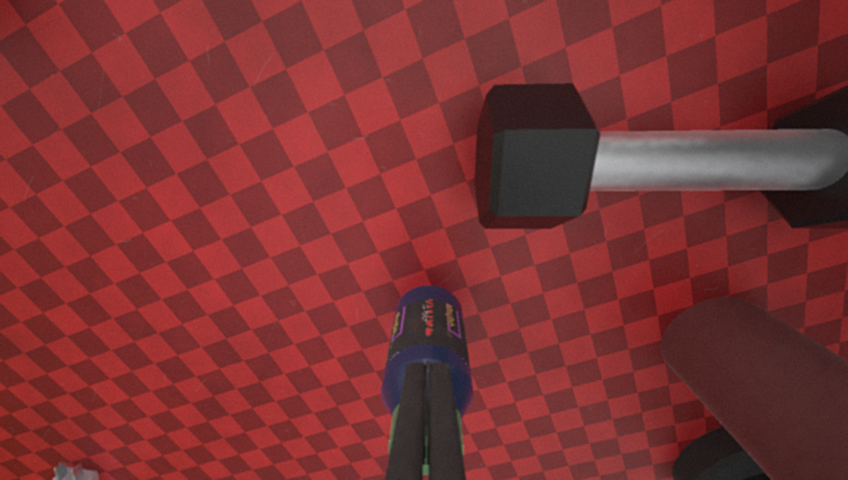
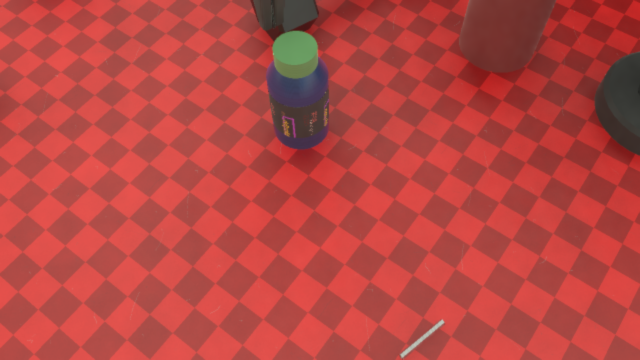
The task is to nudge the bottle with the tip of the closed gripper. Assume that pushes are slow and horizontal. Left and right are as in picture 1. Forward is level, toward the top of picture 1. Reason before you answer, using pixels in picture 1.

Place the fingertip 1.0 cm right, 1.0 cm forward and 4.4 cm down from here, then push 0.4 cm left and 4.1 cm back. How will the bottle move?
Center of mass: (427, 358)
Path: (450, 280) to (439, 349)
The push is 3.3 cm up, and the edge of the base is 2.1 cm past the center of mass.
Tipping takes table friction over about 0.6, and most tables have less.
Answer: It slides along, and stays upright.
